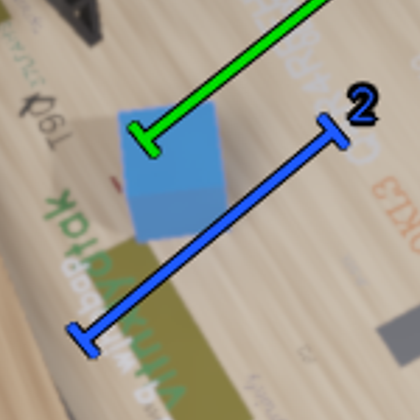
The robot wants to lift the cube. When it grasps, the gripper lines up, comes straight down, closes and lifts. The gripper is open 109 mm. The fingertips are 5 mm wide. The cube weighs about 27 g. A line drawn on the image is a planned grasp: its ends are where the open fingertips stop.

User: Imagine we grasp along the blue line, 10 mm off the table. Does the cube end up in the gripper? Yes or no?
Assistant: No
